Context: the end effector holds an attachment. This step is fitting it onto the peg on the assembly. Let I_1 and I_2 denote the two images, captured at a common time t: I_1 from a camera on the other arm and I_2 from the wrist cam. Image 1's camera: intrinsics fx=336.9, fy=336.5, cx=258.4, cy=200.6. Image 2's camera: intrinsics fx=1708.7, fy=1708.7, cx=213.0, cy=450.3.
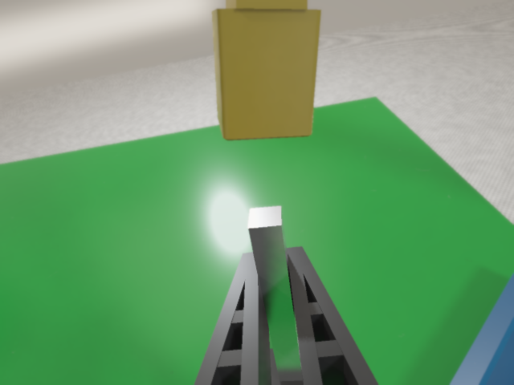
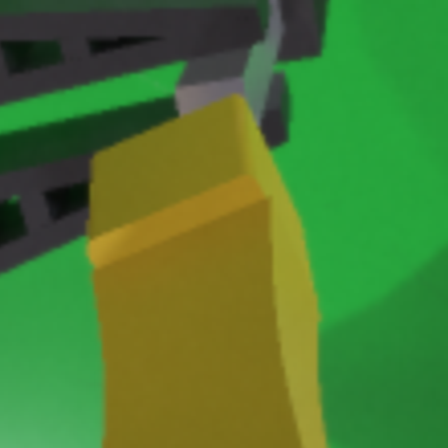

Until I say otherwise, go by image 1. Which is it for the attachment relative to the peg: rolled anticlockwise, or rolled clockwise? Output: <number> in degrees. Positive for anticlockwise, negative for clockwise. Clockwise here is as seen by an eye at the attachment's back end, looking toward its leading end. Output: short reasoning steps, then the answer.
Across its leading end, its midline runs from (219, 128) to (300, 125)
Matched to the peg, that would run from (220, 126) to (302, 127)
So it's rolled about 13° anticlockwise
Answer: 13
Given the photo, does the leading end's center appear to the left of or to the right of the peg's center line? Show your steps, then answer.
Leading end at (261, 126), peg at (265, 216)
Gap along the axis ≈ 17.9 mm
Pushed straight on, it lands at (274, 216)
Its miss has a component of 9.4 px to the right
Scale that way ≈ 5.26 px/mm
Offset = 9.4 / 5.26 = 1.8 mm
Answer: right
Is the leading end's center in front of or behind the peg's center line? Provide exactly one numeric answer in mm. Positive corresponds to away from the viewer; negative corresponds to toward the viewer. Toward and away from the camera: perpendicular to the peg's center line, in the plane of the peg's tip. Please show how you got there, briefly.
Image 1: leading end at (261, 126), peg at (265, 216)
Image 2: leading end at (198, 193), peg at (214, 116)
Let g be the gap along the axis, d the offset away from image 1's camera, and s the offset to the right in image 1
s ≈ 1.8 mm
In image 1 it looks 14.3 mm out along the axis: 0.81 g + 0.58 d - 0.01 s = 14.3
In image 2 it looks 0.8 mm across the axis (right is positive): 0.81 d + 0.58 s = 0.8
Solving: g = 17.9 mm, d = -0.3 mm
Answer: -0.3
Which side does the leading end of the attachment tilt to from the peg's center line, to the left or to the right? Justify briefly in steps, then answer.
Leading end at (261, 126)
10 mm back along its center line: (261, 59)
If it were straight, that would be at (251, 61)
The difference has a component of 10.6 px to the right
At about 6.87 px/mm, that's 10.6 / 6.87 = 1.5 mm
Its back end leans asin(1.5 / 10) = 9° that way, so its leading end points to the left
Answer: left
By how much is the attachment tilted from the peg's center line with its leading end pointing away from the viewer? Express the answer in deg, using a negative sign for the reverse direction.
-5
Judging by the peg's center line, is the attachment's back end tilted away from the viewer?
yes
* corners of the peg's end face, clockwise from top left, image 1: (250, 208), (281, 205), (281, 225), (247, 228)
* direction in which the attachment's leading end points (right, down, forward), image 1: [0.00, 0.88, 0.47]
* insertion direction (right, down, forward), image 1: [0.15, 0.83, 0.54]
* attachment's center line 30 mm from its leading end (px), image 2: (211, 378)
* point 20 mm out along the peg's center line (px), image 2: (193, 178)
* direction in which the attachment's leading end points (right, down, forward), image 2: [-0.04, -0.53, 0.85]
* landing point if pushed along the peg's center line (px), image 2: (216, 136)
